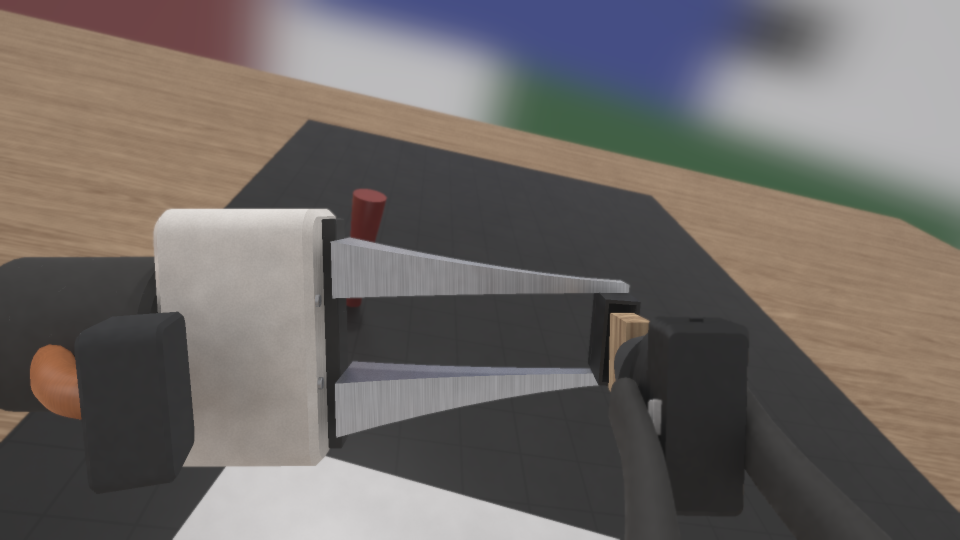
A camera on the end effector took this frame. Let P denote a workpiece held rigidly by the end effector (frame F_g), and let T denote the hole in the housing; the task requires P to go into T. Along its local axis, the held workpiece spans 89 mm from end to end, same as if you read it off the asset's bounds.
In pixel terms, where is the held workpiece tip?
(620, 350)

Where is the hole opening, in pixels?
(619, 343)

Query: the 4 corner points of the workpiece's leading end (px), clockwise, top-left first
(610, 314), (632, 314), (630, 386), (608, 386)

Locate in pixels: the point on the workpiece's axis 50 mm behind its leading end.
(657, 382)

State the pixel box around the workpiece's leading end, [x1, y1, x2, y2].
[608, 314, 632, 386]

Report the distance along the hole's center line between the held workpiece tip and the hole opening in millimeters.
1 mm

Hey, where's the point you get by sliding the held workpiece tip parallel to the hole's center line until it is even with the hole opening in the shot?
(620, 350)

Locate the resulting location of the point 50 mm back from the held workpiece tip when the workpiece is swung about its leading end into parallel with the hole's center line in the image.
(650, 389)

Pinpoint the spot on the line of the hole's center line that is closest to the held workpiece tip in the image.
(619, 344)

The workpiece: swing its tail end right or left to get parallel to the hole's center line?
Left

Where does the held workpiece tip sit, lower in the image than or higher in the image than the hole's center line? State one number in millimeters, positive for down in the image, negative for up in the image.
2

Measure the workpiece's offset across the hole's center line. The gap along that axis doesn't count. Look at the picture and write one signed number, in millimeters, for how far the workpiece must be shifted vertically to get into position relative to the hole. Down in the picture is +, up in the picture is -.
-2 mm

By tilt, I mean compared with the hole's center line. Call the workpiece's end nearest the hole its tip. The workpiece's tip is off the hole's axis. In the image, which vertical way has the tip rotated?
Down

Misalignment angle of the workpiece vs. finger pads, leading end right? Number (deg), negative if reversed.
0

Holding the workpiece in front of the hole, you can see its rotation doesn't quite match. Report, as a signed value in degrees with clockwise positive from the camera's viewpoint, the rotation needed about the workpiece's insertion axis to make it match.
+3 degrees
